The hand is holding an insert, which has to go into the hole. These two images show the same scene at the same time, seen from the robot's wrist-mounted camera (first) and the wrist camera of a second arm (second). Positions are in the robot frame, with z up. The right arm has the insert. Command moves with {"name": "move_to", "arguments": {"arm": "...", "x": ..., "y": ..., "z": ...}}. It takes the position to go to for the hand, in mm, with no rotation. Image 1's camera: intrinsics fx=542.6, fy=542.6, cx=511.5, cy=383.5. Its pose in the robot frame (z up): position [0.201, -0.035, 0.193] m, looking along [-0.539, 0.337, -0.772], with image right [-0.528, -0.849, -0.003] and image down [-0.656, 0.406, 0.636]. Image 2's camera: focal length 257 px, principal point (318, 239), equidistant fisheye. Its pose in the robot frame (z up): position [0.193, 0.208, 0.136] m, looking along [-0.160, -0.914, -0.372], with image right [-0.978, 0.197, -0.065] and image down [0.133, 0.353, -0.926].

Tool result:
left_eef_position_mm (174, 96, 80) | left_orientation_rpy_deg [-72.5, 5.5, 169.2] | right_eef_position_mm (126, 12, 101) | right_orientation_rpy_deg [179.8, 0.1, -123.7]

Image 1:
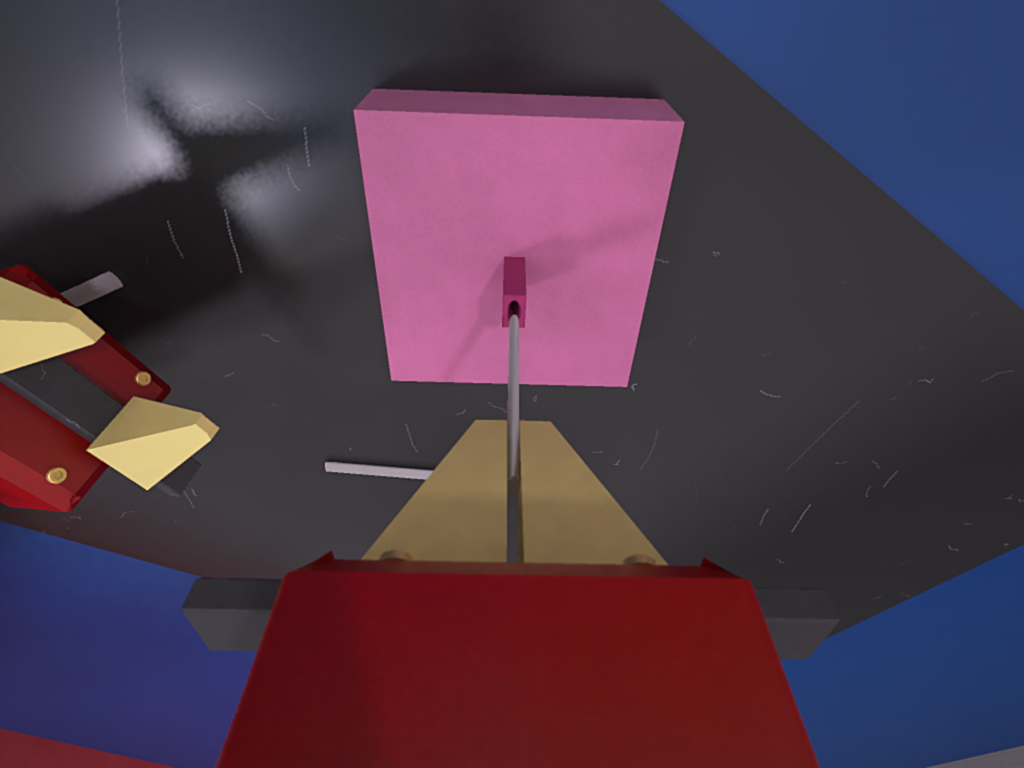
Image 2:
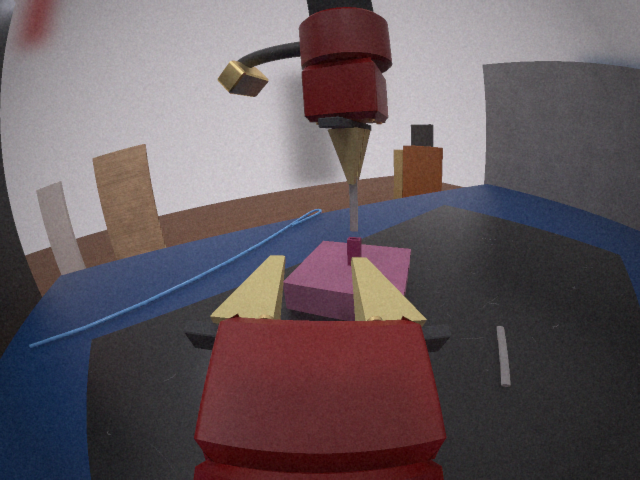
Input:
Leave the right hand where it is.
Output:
{"name": "move_to", "arguments": {"arm": "right", "x": 126, "y": 12, "z": 101}}

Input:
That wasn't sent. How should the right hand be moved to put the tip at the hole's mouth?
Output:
{"name": "move_to", "arguments": {"arm": "right", "x": 126, "y": 12, "z": 94}}
